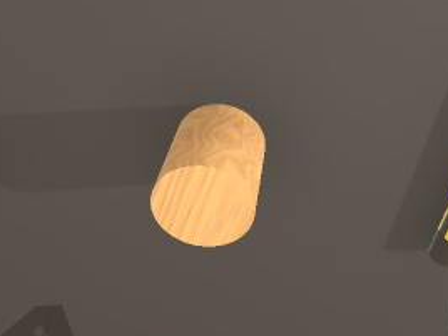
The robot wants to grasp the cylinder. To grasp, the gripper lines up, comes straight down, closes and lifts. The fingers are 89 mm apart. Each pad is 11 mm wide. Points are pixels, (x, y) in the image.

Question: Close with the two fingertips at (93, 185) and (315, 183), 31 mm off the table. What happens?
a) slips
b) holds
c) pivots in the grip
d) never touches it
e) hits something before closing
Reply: b
